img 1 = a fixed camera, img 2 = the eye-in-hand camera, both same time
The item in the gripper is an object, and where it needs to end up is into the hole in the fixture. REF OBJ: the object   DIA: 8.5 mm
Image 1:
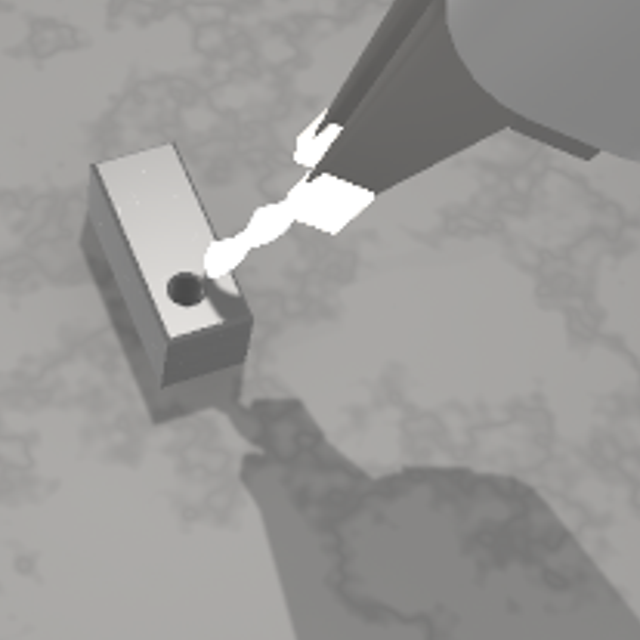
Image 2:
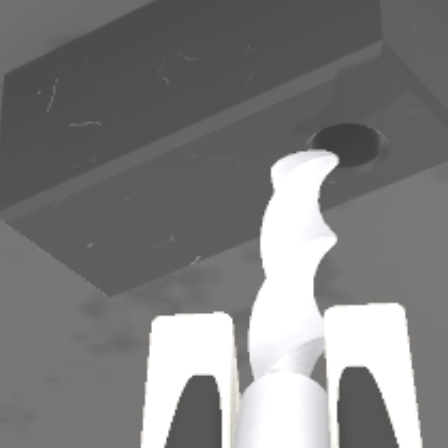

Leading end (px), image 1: (211, 264)
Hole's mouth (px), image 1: (186, 289)
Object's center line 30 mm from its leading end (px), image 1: (276, 216)
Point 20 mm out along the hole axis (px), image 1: (192, 251)
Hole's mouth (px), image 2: (346, 150)
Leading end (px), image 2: (304, 165)
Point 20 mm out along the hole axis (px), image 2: (355, 282)
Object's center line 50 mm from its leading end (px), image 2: (287, 383)
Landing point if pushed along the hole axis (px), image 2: (302, 126)
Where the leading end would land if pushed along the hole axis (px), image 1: (209, 275)
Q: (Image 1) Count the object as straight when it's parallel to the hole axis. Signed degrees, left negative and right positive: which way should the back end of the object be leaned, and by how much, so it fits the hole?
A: -28°
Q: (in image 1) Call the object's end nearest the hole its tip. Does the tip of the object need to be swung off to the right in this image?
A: Yes.
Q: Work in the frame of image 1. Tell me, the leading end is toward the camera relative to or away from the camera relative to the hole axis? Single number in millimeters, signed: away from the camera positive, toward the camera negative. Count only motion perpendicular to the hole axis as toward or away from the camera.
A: 5.2
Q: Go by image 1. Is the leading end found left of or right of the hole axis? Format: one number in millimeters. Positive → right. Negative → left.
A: 5.5
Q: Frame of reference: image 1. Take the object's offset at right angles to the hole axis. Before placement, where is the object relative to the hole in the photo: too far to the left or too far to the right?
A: It's too far to the right.
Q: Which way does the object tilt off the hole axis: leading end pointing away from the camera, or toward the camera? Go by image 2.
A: Away
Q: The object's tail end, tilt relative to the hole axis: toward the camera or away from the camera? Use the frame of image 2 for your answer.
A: Toward
